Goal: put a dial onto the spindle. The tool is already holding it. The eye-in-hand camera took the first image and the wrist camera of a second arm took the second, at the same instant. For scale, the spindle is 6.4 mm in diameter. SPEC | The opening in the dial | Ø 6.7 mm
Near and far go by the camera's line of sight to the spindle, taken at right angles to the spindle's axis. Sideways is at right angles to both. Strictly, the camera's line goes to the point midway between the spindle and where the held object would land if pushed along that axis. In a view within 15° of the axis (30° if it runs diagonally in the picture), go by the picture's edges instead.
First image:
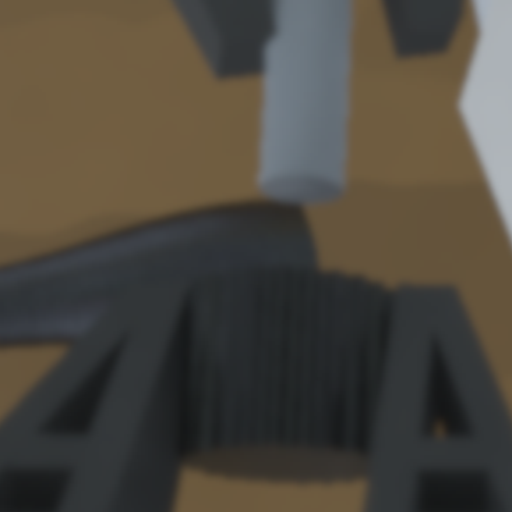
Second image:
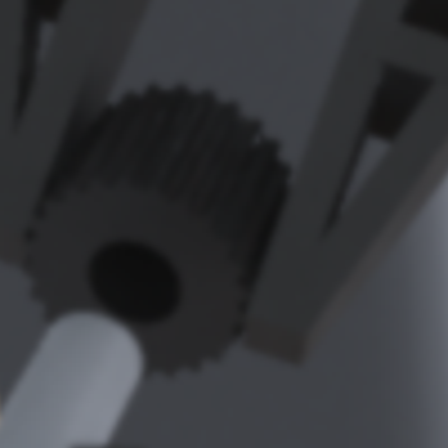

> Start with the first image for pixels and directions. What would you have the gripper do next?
It's lined up and straight, so guide it straight on.
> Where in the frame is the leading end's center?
[296, 296]
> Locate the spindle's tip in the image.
[301, 189]
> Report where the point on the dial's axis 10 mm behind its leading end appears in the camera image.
[290, 426]
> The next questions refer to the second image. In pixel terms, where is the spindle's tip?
[94, 355]
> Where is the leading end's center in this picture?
[134, 282]
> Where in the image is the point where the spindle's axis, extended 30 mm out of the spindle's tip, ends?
[221, 124]
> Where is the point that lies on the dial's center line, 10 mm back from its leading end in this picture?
[176, 204]
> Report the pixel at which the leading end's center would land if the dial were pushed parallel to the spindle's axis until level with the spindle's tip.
[94, 355]
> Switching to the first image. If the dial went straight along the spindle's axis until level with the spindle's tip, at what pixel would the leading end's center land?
[301, 189]
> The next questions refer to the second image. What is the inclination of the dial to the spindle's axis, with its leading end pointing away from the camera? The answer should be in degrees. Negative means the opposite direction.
0
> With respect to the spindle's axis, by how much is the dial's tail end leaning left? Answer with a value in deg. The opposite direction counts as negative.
0
